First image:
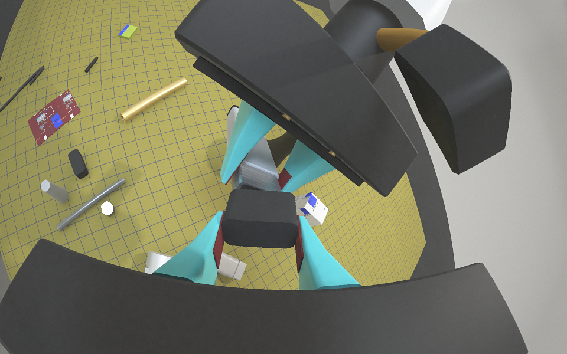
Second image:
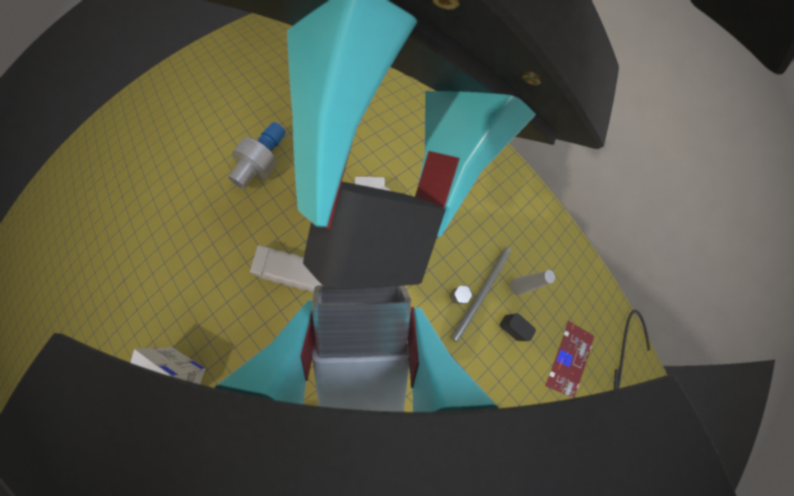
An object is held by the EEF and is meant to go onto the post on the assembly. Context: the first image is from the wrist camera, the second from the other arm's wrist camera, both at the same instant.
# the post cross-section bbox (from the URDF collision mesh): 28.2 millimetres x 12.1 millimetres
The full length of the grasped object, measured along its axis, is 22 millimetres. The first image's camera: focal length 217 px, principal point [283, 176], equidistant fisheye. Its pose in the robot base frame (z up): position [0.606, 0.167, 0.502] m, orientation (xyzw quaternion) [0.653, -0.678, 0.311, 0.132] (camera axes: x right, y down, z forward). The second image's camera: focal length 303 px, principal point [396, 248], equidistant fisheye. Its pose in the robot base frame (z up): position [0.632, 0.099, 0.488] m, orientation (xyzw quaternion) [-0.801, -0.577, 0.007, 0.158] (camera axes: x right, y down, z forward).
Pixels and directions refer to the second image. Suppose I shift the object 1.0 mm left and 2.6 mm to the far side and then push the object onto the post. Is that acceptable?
Not yet. Tilt the object's rear end 13° left and 2° to the near side, pivoting on its leading end. Turn it 28° clockwise, as seen from its rear end. Then make that move, and push it straight on.
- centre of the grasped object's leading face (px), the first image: [262, 203]
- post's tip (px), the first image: [258, 197]
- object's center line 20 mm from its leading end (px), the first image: [259, 231]
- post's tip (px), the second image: [361, 293]
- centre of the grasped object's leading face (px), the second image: [365, 272]
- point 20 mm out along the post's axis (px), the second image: [362, 228]
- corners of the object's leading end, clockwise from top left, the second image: [297, 259], [392, 260], [427, 284], [325, 290]
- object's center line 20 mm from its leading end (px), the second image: [384, 202]
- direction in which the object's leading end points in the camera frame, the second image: [-0.28, 0.93, 0.26]
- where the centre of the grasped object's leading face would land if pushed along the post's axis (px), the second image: [364, 298]
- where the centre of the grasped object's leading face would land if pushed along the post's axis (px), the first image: [259, 193]
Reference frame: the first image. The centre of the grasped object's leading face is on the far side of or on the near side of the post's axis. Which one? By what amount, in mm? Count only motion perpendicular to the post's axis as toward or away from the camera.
near side, 2.6 mm
